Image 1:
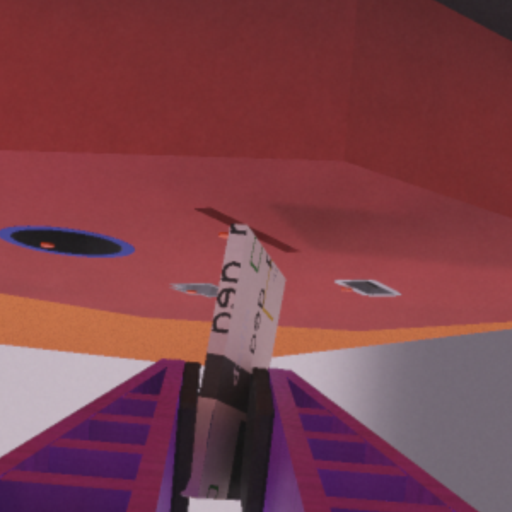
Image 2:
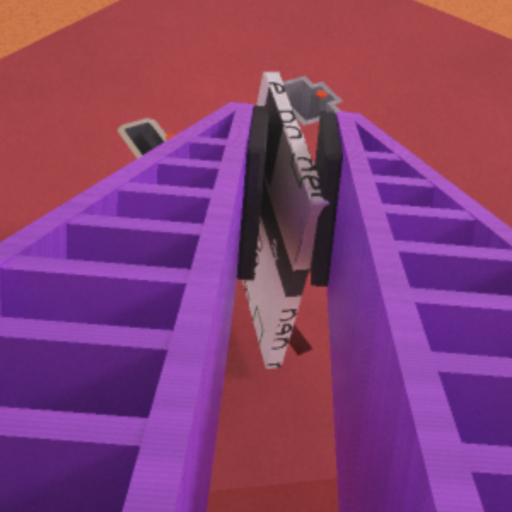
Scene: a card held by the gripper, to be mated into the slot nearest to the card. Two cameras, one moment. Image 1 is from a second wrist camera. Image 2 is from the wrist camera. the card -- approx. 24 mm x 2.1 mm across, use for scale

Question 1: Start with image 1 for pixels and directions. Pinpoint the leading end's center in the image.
(261, 252)
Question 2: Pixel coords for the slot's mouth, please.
(252, 232)
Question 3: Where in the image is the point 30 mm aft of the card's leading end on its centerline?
(219, 483)
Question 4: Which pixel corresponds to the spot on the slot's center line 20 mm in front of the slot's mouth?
(239, 381)
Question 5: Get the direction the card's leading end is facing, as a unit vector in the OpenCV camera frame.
[0.18, -0.98, 0.07]
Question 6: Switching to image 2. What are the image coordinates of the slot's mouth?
(262, 294)
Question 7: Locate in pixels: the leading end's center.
(254, 298)
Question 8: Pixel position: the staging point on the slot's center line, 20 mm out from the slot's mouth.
(271, 195)
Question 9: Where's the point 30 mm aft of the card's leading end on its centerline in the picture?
(290, 144)
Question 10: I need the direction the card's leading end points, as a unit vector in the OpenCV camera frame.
[-0.18, 0.74, 0.65]
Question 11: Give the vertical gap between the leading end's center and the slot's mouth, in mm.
3.5 mm
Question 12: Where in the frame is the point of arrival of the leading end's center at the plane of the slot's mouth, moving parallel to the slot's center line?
(252, 314)
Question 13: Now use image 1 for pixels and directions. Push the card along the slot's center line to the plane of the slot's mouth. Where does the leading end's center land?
(263, 225)
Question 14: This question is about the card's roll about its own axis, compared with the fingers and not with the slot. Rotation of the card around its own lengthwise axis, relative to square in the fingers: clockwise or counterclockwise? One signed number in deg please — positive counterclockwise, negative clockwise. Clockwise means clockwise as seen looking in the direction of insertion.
+17
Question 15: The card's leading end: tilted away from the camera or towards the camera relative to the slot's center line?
away
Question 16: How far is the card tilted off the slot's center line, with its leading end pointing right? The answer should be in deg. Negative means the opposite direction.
+5
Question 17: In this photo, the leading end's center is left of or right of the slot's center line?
right
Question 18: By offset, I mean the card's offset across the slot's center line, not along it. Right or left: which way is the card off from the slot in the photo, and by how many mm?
Right, 1.4 mm
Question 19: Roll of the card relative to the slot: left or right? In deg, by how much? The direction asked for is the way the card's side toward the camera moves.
right, 17 degrees
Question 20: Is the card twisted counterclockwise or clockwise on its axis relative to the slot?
clockwise
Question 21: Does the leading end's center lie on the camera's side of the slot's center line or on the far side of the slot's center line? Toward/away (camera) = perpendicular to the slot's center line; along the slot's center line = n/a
camera's side
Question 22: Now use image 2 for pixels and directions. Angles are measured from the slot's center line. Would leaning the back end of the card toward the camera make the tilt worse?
Yes
